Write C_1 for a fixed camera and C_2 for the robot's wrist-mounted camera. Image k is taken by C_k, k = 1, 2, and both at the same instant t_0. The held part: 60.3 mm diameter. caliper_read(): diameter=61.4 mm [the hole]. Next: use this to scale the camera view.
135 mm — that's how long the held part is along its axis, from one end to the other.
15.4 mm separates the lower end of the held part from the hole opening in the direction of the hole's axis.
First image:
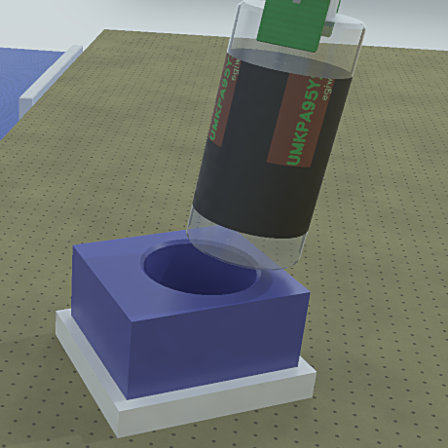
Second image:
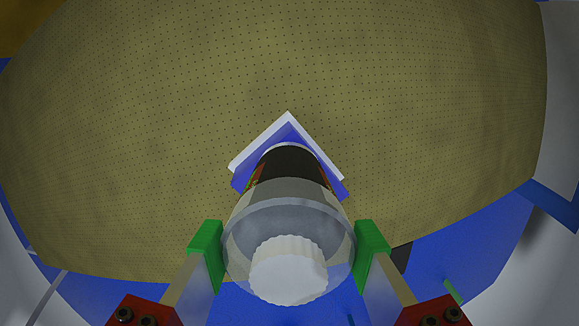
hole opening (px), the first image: [200, 265]
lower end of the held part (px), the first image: [241, 246]
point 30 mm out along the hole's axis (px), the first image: [205, 215]
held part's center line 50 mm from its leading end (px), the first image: [264, 157]
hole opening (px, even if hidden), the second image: [287, 185]
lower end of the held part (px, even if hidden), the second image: [288, 173]
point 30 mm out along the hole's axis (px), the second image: [290, 200]
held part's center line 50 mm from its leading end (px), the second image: [288, 194]
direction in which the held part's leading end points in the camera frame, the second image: [0.00, -0.24, 0.97]
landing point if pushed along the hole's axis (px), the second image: [287, 166]
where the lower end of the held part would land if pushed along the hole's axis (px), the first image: [238, 272]
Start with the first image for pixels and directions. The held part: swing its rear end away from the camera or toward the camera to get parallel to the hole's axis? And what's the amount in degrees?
toward, 5°
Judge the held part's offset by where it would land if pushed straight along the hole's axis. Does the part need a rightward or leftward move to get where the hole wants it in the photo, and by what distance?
Leftward, 21 mm
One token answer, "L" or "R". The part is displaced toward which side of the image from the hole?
R
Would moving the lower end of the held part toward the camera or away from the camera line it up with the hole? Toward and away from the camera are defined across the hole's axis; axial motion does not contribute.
away
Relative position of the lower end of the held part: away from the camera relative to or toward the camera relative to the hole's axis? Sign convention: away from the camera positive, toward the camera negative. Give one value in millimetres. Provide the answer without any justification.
-3
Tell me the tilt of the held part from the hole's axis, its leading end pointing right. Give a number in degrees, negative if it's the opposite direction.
-7
